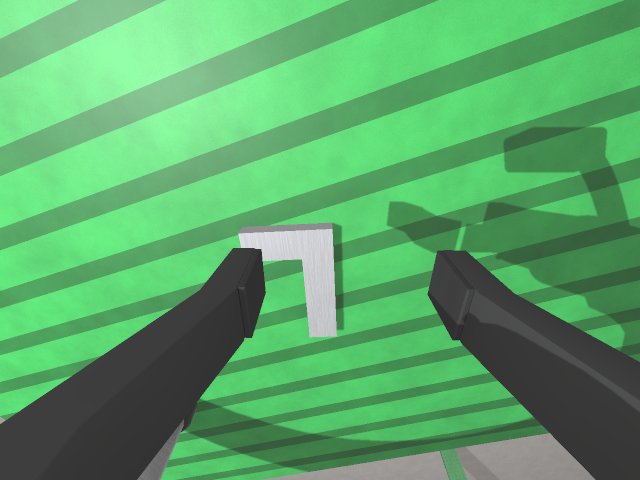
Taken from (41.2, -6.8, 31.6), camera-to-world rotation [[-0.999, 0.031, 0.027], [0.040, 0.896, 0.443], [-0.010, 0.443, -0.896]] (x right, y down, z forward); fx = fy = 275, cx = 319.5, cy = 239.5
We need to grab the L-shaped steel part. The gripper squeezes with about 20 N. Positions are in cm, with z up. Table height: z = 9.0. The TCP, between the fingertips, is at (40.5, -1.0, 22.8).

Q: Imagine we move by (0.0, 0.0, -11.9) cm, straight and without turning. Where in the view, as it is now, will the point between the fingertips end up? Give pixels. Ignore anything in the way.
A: (335, 187)

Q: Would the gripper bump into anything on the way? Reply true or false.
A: false

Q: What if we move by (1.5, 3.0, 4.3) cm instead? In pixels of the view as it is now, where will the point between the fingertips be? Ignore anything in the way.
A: (308, 443)

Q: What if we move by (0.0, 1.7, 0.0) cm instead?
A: (347, 308)
